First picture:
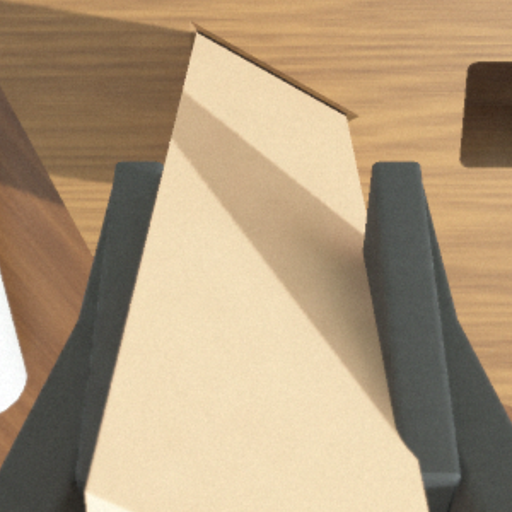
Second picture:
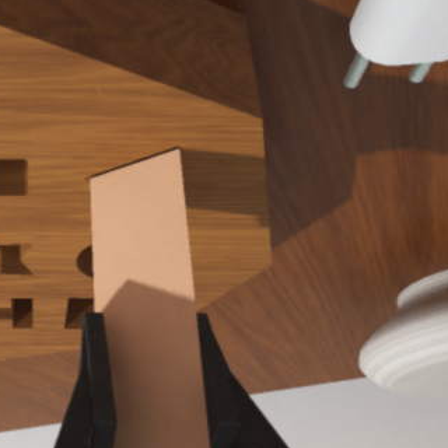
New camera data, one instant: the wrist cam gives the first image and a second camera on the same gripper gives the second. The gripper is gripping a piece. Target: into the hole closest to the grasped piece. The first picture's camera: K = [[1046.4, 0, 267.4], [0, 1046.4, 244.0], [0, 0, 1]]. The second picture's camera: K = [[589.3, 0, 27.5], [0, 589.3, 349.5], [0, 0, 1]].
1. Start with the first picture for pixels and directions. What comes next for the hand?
It's lined up and straight, so slide it straight in.
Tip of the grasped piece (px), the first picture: (248, 116)
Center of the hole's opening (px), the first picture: (248, 116)
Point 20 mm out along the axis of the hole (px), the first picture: (246, 158)
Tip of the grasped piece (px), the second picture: (142, 179)
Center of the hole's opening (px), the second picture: (142, 178)
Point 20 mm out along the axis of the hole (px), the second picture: (146, 233)
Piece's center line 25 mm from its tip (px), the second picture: (147, 247)
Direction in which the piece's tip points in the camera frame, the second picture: [0.01, -0.93, 0.36]
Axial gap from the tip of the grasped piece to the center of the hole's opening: 0.2 mm
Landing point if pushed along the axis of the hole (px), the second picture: (142, 178)
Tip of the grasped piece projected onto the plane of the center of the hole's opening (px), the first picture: (248, 116)
